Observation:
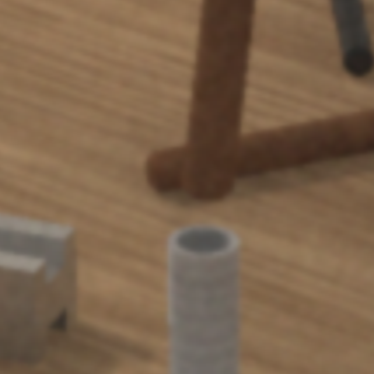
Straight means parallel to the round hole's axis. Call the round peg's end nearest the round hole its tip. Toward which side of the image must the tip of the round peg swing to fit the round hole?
Right
